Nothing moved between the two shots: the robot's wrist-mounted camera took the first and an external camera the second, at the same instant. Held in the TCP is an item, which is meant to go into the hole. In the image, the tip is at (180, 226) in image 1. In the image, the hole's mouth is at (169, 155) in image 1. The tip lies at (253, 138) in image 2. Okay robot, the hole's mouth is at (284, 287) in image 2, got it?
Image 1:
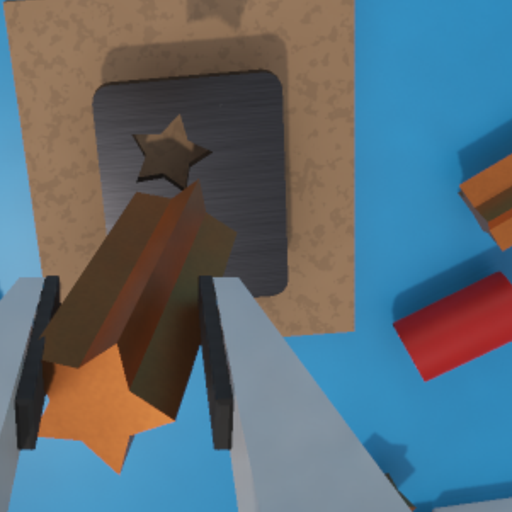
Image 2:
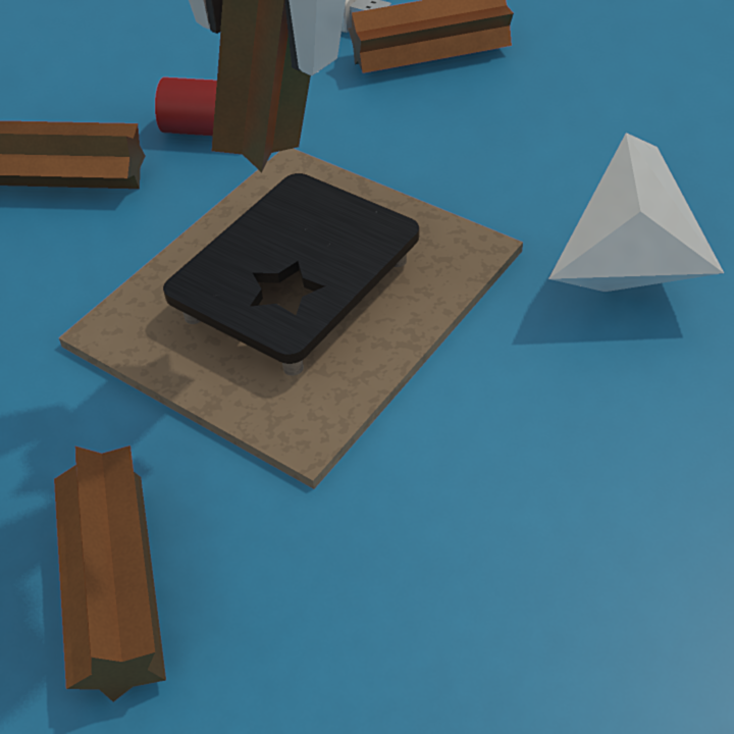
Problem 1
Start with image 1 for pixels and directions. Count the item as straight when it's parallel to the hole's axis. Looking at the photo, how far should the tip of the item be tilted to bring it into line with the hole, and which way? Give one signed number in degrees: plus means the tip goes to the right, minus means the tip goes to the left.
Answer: -14.4°

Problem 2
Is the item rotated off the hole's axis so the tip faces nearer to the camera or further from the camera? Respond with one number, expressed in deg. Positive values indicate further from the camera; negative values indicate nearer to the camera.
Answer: -0.4

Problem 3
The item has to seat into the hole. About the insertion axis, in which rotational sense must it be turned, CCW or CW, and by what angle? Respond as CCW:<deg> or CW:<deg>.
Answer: CCW:5.0

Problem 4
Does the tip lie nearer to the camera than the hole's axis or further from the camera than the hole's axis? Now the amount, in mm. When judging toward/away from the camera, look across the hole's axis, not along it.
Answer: nearer, 2.4 mm

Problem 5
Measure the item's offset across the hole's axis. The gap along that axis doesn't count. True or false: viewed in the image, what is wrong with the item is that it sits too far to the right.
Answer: True

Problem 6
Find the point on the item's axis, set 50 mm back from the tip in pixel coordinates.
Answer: (96, 401)

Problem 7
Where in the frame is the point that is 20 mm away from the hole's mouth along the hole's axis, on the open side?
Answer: (172, 186)

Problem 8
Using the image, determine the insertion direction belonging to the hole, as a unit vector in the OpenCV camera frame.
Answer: [0.00, -0.33, 0.94]

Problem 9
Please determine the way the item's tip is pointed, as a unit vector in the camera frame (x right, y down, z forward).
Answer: [0.25, -0.35, 0.90]

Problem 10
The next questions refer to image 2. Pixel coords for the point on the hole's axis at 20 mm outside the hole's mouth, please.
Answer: (275, 226)

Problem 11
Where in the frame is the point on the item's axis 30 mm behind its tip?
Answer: (266, 27)

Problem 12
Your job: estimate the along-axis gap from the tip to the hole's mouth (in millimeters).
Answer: 46.4 mm

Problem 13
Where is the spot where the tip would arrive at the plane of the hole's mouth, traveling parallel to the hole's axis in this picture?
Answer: (275, 292)

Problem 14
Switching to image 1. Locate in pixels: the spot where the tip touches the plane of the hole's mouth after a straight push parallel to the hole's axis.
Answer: (172, 145)

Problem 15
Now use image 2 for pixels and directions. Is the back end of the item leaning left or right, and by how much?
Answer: Right, 10.8°

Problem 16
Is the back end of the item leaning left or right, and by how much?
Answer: Right, 10.8°
